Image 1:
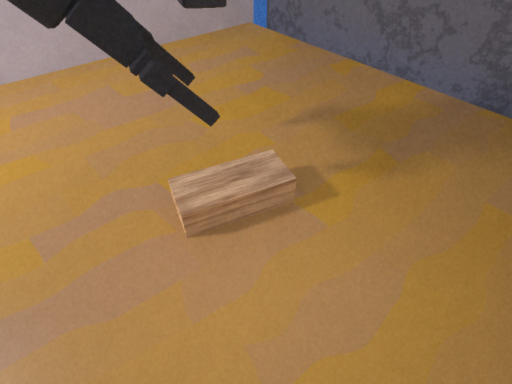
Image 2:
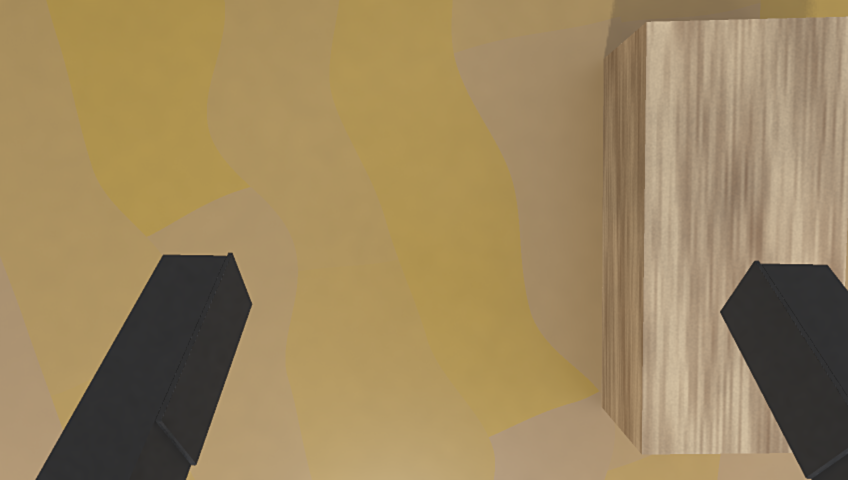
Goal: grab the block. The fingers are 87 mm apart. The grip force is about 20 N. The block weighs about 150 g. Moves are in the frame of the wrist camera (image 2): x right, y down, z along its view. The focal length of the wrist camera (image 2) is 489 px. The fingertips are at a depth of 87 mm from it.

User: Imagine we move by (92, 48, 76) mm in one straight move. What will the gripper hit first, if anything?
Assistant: The block

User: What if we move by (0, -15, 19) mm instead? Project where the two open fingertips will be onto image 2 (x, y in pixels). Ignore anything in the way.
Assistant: (275, 202) and (679, 207)

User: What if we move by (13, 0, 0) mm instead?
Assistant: (316, 279) and (809, 287)

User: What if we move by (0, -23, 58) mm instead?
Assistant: (315, 187) and (610, 191)

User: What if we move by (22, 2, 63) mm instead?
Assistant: (392, 270) and (676, 275)
